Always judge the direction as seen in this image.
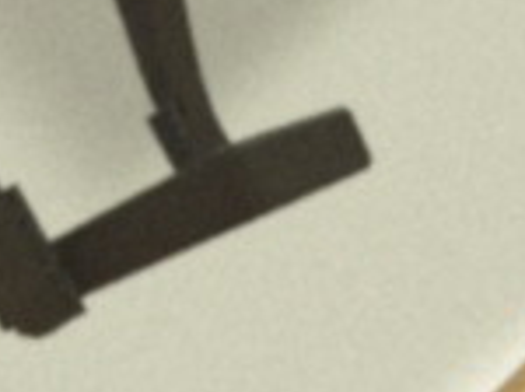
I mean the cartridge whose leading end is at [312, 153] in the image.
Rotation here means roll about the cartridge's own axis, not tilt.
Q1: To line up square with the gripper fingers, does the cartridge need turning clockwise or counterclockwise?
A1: Counterclockwise
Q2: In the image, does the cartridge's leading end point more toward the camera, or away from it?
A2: Toward
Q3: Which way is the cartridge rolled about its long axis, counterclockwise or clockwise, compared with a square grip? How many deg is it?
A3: Clockwise, 7 degrees
